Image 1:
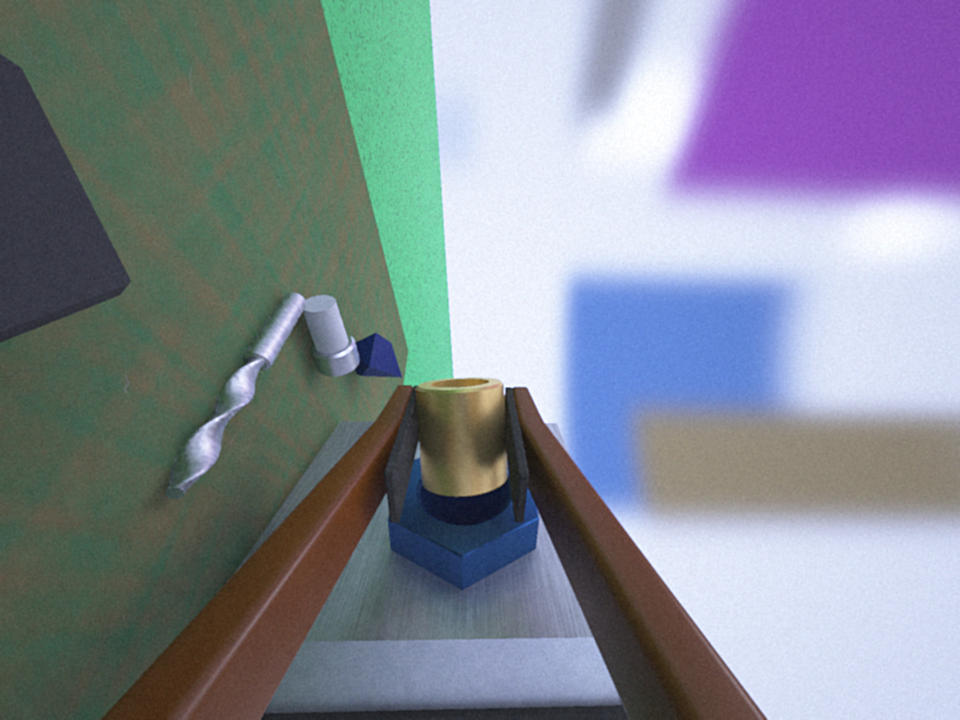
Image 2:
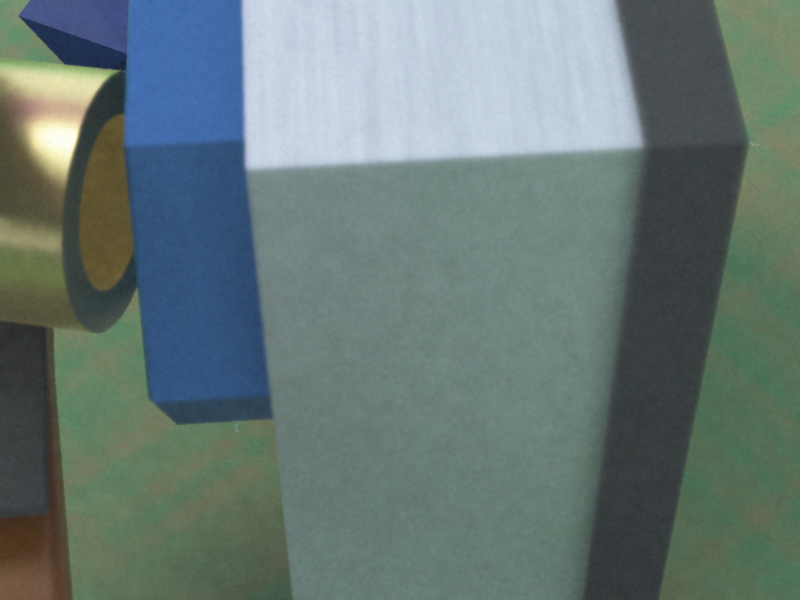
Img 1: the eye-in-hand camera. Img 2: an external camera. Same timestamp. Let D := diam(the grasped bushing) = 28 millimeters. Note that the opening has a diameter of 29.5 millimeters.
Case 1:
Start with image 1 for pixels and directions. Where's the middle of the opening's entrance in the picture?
(465, 487)
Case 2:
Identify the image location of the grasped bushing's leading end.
(465, 475)
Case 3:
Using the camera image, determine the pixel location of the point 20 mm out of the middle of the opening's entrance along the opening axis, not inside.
(465, 435)
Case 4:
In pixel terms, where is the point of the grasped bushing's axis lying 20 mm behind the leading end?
(461, 416)
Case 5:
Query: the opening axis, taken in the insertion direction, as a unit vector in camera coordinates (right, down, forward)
[-0.03, 0.93, 0.37]
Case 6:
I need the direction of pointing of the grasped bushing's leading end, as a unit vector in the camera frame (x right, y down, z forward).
[0.05, 0.99, 0.09]
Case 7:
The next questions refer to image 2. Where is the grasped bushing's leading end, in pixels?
(113, 202)
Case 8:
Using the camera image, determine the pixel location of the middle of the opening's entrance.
(152, 203)
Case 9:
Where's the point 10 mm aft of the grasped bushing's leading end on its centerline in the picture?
(25, 192)
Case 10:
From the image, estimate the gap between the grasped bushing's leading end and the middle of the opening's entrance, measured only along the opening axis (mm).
4.2 mm
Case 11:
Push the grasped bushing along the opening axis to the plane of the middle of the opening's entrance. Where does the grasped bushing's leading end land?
(152, 200)
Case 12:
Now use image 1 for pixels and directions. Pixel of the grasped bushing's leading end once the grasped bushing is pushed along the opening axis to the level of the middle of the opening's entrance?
(465, 486)
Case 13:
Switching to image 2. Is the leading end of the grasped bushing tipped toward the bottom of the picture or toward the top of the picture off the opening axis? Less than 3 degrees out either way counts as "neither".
down
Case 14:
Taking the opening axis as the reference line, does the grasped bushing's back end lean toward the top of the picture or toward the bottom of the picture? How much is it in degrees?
up, 10 degrees
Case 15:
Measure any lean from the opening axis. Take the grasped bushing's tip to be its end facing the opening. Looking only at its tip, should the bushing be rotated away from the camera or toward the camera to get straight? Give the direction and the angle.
Away from the camera, 14°
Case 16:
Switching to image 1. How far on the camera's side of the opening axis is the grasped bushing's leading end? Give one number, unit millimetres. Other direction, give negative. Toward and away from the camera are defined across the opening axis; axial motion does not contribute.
-0.4
